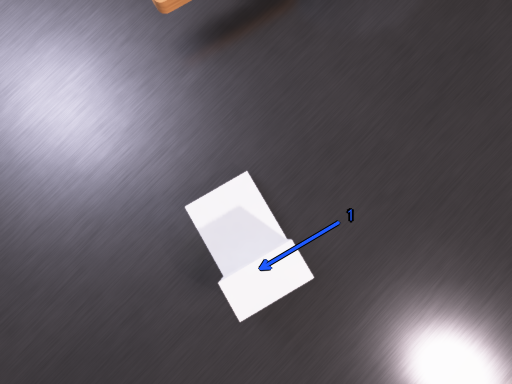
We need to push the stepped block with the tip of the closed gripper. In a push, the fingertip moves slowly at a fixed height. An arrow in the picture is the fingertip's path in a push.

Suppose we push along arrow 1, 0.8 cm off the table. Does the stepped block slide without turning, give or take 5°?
No.
